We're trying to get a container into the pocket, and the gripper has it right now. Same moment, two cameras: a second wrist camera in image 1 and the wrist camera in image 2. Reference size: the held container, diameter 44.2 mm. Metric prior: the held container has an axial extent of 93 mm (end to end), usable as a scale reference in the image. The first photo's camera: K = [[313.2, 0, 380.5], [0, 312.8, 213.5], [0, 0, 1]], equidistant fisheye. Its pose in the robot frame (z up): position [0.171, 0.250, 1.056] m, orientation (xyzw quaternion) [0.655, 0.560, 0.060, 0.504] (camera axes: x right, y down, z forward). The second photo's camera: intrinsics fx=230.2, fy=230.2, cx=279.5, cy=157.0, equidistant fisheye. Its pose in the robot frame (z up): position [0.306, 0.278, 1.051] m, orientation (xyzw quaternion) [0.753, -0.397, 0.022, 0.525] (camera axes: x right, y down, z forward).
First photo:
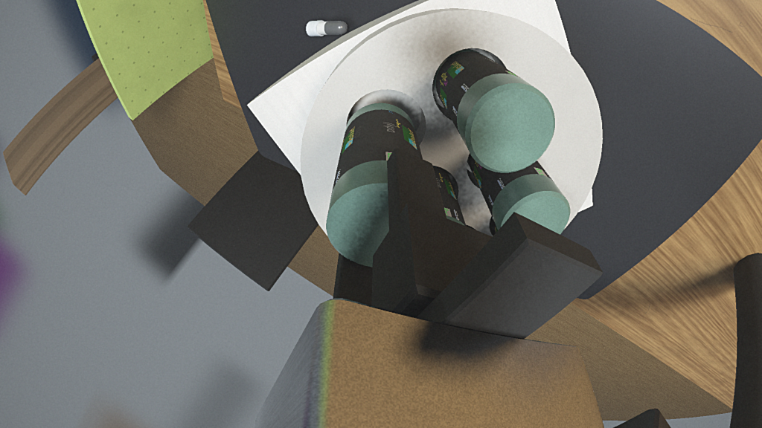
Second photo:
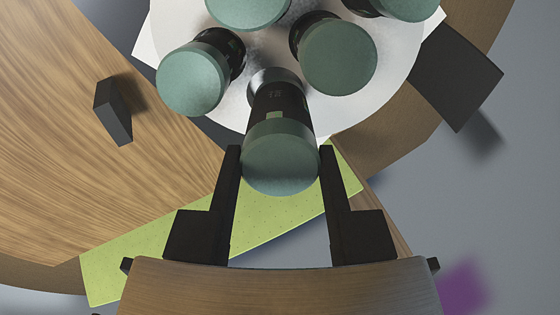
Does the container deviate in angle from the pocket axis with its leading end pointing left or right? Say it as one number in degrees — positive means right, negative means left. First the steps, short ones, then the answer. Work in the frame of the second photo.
Leading end at [280, 99]
50 mm back along its center line: [280, 129]
If it were straight, that would be at [280, 129]
The difference has a component of 0.0 px right
At about 1.48 px/mm, that's 0.0 / 1.48 = 0.0 mm
Its back end leans asin(0.0 / 50) = 0° that way
Answer: 0

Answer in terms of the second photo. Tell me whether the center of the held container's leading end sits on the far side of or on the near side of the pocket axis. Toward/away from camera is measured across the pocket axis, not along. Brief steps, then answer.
The second photo: leading end at [280, 99], pocket at [275, 94]
The first photo: leading end at [380, 134], pocket at [386, 127]
Let g be the gap along the axis, d the offset away from the second photo's camera, and s the offset to the right in the second photo
s ≈ 4.0 mm
In the second photo it looks 4.4 mm out along the axis: 0.38 g + 0.93 d - 0.02 s = 4.4
In the first photo it looks 4.4 mm out along the axis: 0.39 g - 0.46 d + 0.8 s = 4.4
Solving: g = 5.9 mm, d = 2.4 mm
Answer: Far side

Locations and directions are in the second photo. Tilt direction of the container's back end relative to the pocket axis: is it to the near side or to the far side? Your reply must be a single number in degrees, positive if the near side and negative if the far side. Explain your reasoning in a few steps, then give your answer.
Leading end at [280, 99]
50 mm back along its center line: [280, 129]
If it were straight, that would be at [280, 129]
The difference has a component of 0.0 px to the far side
At about 1.26 px/mm, that's 0.0 / 1.26 = 0.0 mm
Its back end leans asin(0.0 / 50) = 0° that way
Answer: 0
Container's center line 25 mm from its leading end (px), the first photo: [380, 152]
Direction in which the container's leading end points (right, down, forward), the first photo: [-0.01, -0.62, 0.78]
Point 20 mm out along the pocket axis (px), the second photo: [275, 103]
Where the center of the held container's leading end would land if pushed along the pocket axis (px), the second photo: [280, 97]
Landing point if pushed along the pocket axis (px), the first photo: [380, 130]

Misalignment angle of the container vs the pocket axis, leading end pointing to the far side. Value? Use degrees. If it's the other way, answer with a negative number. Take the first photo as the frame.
0
